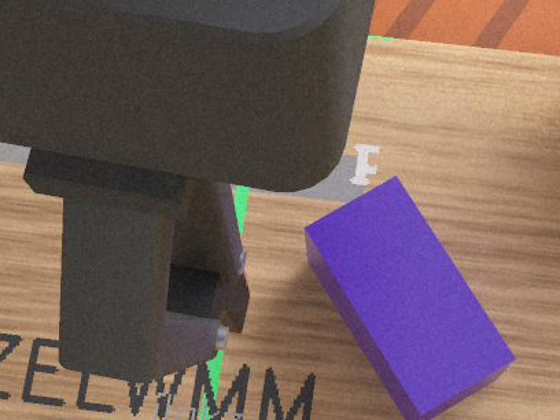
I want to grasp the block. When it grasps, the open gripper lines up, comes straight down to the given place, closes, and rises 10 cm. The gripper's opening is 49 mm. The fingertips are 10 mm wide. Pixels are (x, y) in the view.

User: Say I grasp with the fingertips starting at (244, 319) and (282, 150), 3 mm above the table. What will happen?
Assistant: The fingers miss it, and close on air.
